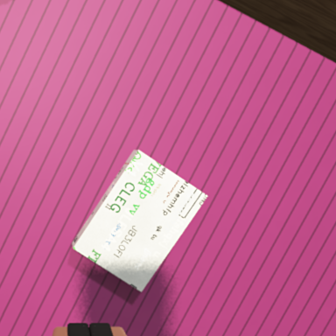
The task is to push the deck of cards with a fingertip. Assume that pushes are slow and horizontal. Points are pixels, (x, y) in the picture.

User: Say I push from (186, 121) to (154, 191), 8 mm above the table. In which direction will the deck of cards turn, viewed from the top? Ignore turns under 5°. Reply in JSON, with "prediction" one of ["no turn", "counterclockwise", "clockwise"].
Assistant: {"prediction": "no turn"}
